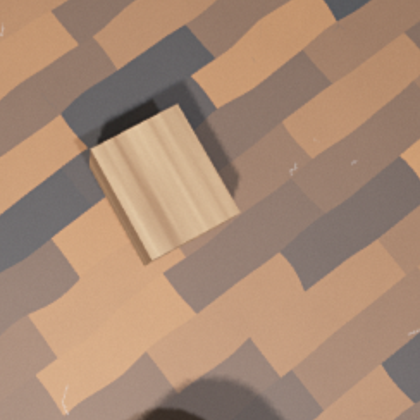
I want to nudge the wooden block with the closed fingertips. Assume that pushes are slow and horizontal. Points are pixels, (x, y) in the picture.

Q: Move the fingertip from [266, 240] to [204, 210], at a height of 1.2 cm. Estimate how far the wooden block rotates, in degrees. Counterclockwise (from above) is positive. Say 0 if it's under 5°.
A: 0
